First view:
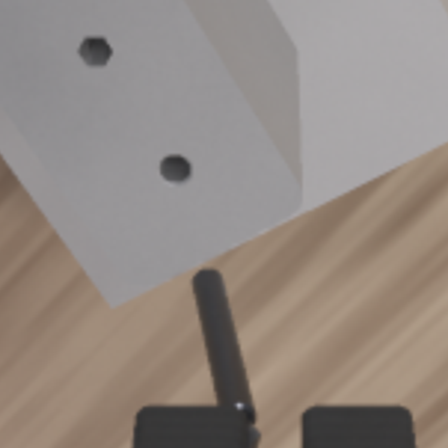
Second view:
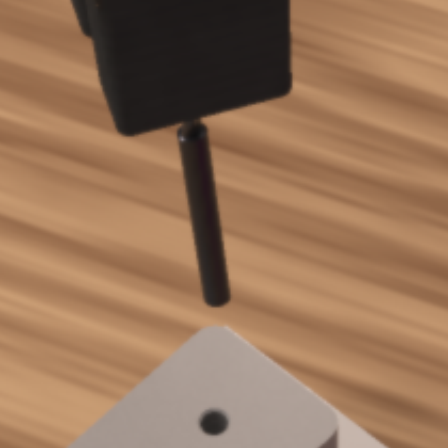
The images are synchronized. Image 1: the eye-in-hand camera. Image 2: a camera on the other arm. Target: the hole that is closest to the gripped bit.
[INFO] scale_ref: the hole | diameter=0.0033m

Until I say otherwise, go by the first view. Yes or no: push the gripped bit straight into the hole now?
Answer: No. Tilt the gripped bit's rear end 8° left, pivoting on its leading end. Move the gripped bit 4.3 mm left and 2.3 mm toward the camera. Then slide it straight in.
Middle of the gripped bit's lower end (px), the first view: (207, 280)
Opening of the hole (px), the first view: (174, 170)
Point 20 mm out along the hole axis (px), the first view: (163, 265)
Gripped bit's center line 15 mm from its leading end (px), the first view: (226, 364)
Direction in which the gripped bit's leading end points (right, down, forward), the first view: [-0.15, -0.48, 0.86]
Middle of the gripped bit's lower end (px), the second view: (217, 299)
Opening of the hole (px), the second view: (214, 422)
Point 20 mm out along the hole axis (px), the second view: (202, 323)
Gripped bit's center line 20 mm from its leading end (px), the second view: (196, 157)
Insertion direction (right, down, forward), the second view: [0.04, 0.45, 0.89]
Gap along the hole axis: 18.0 mm
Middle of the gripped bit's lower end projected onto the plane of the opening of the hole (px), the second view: (226, 389)
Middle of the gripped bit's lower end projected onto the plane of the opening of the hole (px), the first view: (213, 193)
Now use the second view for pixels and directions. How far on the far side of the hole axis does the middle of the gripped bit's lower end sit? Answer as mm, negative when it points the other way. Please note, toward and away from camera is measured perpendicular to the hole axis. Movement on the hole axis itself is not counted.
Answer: 4.5
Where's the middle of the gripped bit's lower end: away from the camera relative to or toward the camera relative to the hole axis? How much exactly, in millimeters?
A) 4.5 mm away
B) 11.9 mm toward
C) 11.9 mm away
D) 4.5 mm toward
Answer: A
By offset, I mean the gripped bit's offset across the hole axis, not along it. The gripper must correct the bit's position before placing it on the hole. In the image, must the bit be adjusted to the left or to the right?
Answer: To the left
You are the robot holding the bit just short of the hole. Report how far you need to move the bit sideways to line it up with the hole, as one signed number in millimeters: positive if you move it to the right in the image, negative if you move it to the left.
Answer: -1.9 mm
